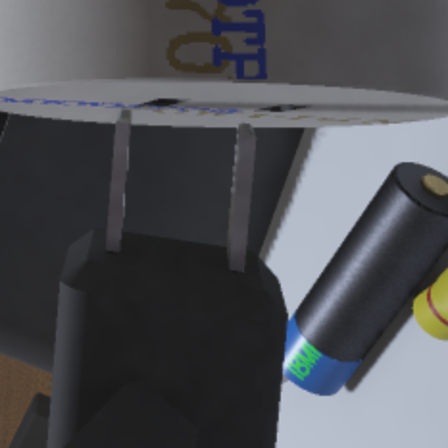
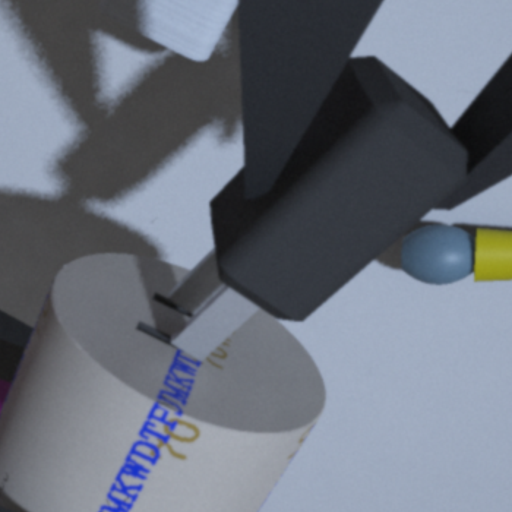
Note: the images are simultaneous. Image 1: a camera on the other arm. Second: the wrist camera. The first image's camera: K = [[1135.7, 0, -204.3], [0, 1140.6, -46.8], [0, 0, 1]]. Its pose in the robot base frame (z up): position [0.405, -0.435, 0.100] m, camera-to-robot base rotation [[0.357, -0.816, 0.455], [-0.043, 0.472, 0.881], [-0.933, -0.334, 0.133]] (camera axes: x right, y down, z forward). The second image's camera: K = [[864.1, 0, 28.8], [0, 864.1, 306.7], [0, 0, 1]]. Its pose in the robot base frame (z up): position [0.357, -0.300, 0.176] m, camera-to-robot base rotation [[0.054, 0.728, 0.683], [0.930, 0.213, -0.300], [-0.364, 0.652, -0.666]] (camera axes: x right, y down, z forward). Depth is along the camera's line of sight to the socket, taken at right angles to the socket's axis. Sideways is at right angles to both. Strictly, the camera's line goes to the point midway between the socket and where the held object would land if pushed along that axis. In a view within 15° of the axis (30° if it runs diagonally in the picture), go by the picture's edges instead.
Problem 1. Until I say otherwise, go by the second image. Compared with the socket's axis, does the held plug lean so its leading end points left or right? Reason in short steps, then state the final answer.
Leading end at (182, 327)
50 mm back along its center line: (416, 103)
If it were straight, that would be at (325, 46)
The difference has a component of 107.6 px right
At about 7.31 px/mm, that's 107.6 / 7.31 = 14.7 mm
Its tail end leans asin(14.7 / 50) = 17° that way, so its leading end points left
=> Left

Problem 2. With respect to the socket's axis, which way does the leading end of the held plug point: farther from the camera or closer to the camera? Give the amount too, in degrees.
0°

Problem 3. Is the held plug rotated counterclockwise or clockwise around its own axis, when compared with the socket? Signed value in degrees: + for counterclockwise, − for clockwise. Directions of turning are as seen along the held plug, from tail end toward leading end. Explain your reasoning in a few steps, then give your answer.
Across its leading end, its midline runs from (168, 318) to (197, 336)
Matched to the socket, that would run from (168, 315) to (196, 339)
So it's rolled about 17° counterclockwise
=> 17

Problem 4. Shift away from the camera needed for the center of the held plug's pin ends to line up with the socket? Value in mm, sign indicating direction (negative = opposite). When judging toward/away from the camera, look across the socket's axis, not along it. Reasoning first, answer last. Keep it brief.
The second image: leading end at (182, 327), socket at (166, 319)
The first image: leading end at (184, 120), socket at (223, 105)
Let g be the gap along the axis, d the offset away from the second image's camera, and s the offset to the right in the second image
s ≈ 3.0 mm
In the second image it looks 0.0 mm out along the axis: 0.89 g + 0.46 d - 0.01 s = 0.0
In the first image it looks -4.0 mm across the axis (right is positive): 0.93 d - 0.36 s = -4.0
Solving: g = 1.7 mm, d = -3.1 mm
=> 3.1

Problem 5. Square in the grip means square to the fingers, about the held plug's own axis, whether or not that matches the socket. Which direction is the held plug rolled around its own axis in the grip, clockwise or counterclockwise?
Clockwise

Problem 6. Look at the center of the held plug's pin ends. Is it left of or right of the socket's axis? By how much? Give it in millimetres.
Right, 3.0 mm

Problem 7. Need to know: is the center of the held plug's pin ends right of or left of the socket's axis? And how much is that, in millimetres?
Right, 3.0 mm

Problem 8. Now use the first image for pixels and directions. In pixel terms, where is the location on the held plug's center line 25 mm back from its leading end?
(165, 343)

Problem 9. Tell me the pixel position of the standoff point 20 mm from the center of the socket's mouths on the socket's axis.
(229, 301)

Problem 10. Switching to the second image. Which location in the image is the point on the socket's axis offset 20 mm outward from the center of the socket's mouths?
(215, 221)

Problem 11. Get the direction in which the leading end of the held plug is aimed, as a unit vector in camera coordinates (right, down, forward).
[-0.56, 0.64, 0.53]

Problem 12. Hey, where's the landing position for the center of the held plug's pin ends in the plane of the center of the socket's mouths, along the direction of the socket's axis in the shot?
(179, 334)

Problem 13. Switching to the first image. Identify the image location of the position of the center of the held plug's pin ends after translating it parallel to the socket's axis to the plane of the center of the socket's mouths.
(184, 106)

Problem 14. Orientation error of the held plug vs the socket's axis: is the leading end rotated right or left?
Right

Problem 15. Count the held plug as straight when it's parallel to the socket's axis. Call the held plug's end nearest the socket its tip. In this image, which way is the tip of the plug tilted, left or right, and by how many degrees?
Right, 6 degrees

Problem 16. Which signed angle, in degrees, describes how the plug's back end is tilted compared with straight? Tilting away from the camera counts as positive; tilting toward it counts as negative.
+16°
